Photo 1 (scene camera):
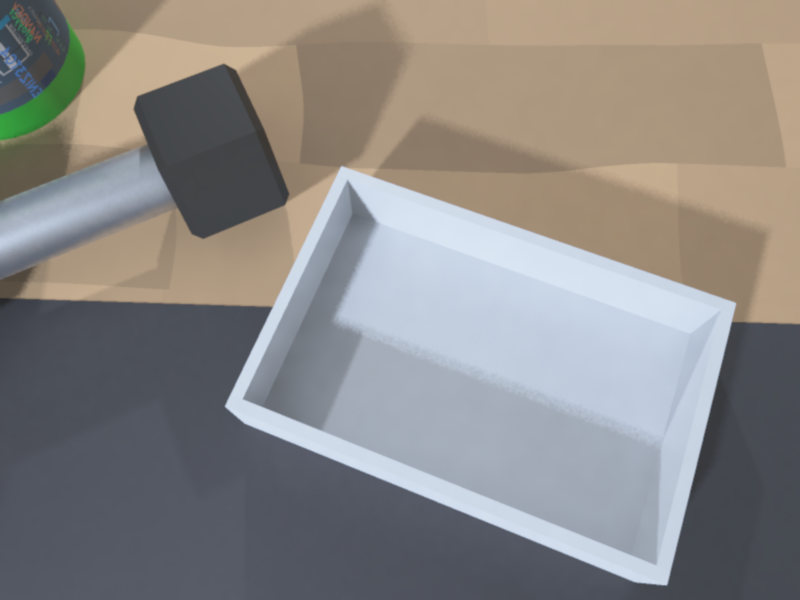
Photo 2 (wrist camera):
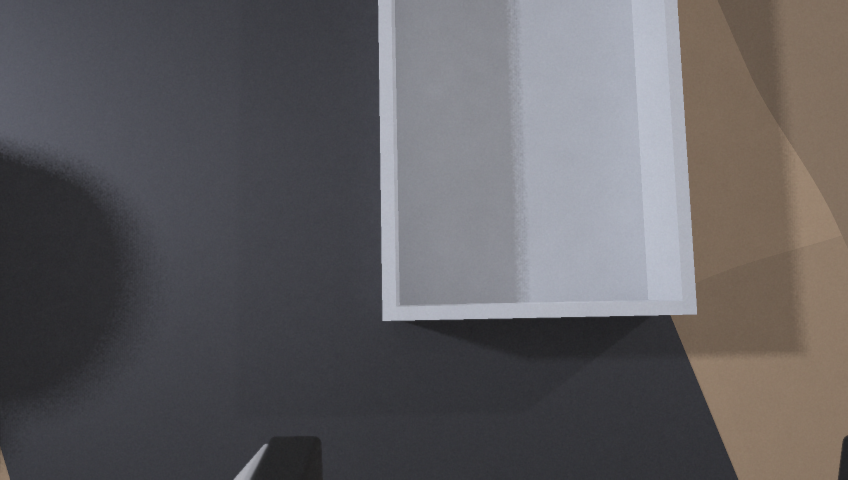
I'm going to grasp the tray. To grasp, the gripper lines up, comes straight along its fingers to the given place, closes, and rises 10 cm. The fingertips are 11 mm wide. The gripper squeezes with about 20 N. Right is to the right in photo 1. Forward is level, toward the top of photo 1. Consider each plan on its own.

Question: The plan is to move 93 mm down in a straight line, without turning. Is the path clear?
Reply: Yes.

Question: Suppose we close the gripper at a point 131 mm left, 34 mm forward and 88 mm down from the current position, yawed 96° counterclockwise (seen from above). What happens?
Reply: It's held firmly, and lifts cleanly.

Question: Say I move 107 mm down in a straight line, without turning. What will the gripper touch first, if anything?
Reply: The table

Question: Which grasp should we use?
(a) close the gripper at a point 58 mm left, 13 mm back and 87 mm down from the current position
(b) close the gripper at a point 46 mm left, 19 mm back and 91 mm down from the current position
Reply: (a)

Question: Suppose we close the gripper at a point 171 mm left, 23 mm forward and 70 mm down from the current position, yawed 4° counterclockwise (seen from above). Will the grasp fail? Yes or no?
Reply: Yes

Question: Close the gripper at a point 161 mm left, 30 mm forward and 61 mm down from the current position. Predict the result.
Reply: The fingers miss it, and close on air.

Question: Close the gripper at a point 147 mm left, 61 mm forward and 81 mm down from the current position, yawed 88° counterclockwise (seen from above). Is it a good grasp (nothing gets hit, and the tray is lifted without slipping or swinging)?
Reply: No

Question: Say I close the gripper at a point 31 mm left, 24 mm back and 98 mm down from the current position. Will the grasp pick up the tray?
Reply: No

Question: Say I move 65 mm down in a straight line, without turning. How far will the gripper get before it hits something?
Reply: All the way

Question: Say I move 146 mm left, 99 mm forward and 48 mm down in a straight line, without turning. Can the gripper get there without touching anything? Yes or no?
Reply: Yes
